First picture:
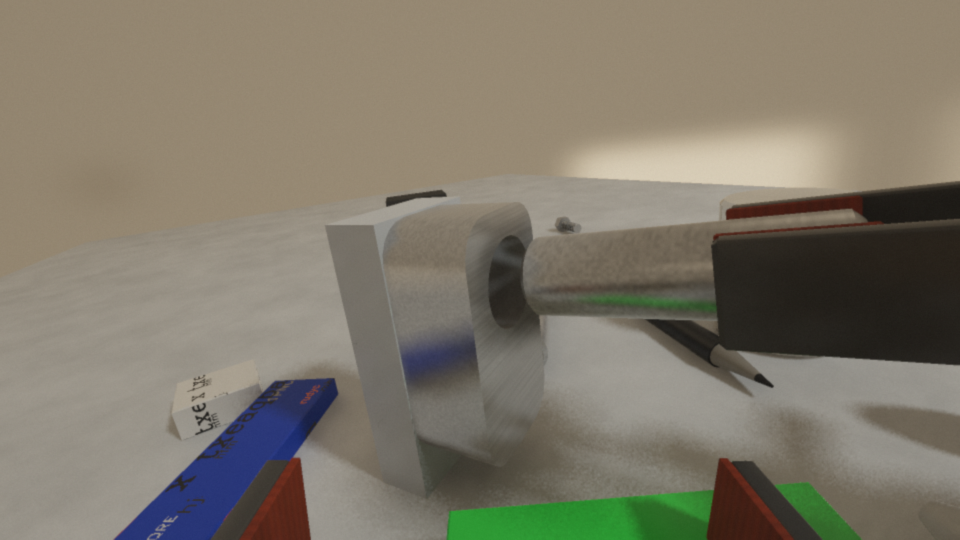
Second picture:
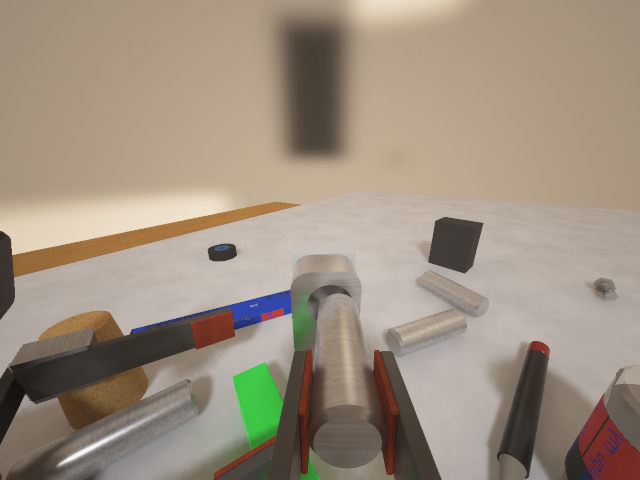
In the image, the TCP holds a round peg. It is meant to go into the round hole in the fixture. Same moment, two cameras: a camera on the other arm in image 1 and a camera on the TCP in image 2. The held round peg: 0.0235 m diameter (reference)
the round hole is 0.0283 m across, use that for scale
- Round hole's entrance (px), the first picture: (510, 282)
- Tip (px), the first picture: (536, 276)
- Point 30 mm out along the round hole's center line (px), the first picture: (612, 289)
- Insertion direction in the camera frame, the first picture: [-0.87, -0.05, 0.50]
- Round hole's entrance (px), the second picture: (329, 304)
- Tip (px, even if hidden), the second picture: (338, 310)
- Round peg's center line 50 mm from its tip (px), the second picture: (342, 376)
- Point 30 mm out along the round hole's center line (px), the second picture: (334, 340)
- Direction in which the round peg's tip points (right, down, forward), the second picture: [0.01, -0.25, 0.97]
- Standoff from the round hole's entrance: 6.7 mm
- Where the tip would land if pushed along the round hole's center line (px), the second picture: (336, 303)
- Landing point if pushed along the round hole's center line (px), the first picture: (516, 275)

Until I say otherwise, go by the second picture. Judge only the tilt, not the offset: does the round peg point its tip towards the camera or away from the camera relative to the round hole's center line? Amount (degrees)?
Away, 7.0°

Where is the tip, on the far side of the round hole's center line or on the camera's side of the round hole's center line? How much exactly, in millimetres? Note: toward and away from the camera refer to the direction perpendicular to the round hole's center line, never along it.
Camera's side, 0.1 mm

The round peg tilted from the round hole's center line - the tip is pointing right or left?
Right
